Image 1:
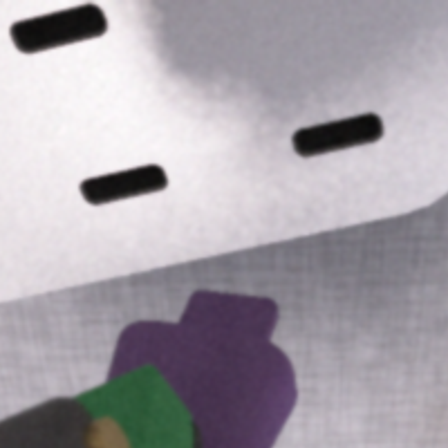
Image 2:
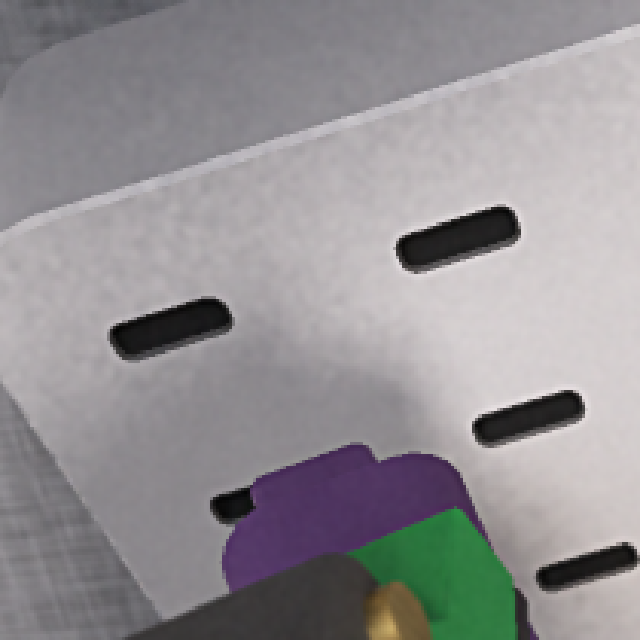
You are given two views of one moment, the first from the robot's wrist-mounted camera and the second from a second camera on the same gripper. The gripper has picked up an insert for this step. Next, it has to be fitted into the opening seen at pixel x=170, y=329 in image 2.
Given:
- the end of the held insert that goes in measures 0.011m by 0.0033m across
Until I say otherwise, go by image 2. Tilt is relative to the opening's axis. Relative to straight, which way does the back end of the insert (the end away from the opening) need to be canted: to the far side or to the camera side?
Far side

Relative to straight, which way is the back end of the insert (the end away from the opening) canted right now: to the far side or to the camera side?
Camera side

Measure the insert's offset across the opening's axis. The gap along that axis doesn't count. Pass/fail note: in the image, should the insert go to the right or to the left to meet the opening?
To the left

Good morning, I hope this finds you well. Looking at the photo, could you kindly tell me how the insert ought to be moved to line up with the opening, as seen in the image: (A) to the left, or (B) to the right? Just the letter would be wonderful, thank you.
A

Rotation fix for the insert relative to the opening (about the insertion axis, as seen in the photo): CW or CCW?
CCW

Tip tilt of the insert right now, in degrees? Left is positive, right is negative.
+16°

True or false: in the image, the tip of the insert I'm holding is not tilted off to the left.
False

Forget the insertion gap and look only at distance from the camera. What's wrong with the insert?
Too close to the camera.

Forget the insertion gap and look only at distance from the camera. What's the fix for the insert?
Move it away from the camera.

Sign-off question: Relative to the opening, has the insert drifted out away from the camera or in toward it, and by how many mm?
In toward the camera, 6 mm
